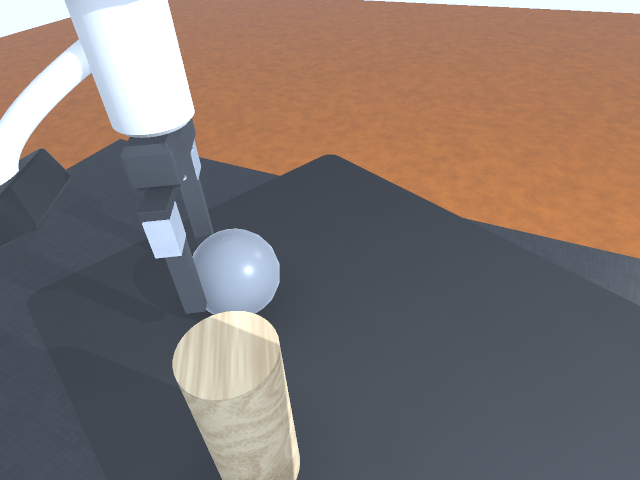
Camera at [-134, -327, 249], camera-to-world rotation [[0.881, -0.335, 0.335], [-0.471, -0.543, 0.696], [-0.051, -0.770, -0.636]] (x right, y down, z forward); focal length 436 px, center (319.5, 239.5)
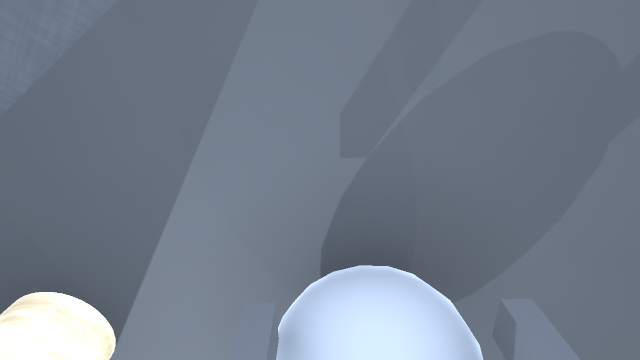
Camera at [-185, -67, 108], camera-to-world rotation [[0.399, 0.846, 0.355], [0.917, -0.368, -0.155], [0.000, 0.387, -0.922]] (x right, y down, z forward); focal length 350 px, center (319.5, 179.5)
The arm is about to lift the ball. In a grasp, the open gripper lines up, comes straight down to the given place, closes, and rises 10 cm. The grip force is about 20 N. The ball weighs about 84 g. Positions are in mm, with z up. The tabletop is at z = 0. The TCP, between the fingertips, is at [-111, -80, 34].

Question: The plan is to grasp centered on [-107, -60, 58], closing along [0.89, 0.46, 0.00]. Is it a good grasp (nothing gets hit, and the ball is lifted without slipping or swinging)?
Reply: No.
